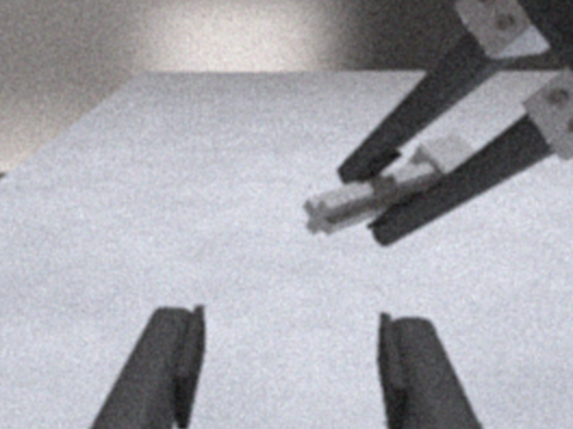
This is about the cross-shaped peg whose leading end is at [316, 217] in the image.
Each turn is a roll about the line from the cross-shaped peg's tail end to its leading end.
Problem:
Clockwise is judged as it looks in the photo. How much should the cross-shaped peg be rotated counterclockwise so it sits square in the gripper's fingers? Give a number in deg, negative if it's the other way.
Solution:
-15

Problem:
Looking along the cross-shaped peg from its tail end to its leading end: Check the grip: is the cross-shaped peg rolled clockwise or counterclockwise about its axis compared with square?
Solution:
Clockwise
